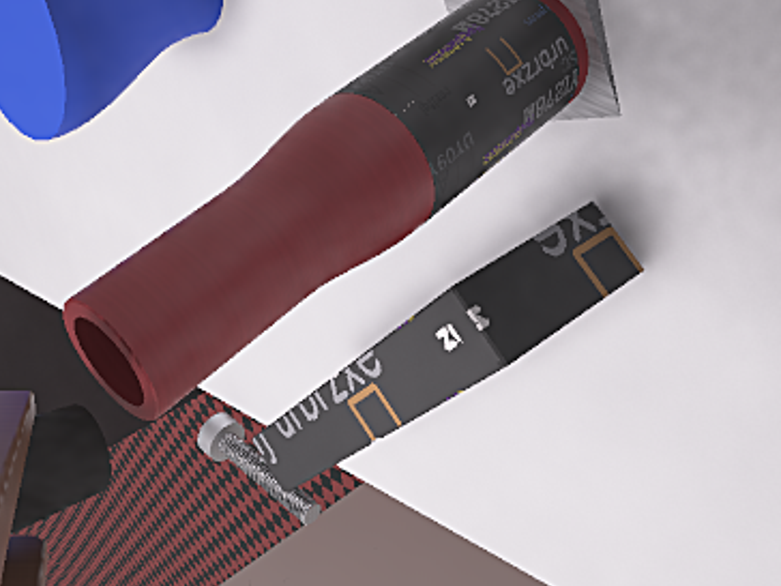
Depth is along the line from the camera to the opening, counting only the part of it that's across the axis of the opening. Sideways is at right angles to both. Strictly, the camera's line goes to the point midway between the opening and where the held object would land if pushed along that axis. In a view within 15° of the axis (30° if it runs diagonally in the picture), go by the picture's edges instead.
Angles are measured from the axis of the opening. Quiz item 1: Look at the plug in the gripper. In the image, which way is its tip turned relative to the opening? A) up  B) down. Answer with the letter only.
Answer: B
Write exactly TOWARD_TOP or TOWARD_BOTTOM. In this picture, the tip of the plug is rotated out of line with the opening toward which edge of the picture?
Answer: TOWARD_BOTTOM
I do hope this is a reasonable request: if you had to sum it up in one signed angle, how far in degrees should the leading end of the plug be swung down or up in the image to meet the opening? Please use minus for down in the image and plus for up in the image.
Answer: +17°
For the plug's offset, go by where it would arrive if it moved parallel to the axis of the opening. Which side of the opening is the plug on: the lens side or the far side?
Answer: the far side
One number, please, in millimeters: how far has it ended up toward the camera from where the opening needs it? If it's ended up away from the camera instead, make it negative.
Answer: -13 mm
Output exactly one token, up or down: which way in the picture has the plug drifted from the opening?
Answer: down
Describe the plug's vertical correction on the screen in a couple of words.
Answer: Move it up
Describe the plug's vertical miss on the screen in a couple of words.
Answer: Too far down
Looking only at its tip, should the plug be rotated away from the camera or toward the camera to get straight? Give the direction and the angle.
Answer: Toward the camera, 12°
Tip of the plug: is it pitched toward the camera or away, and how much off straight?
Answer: Away, 12°
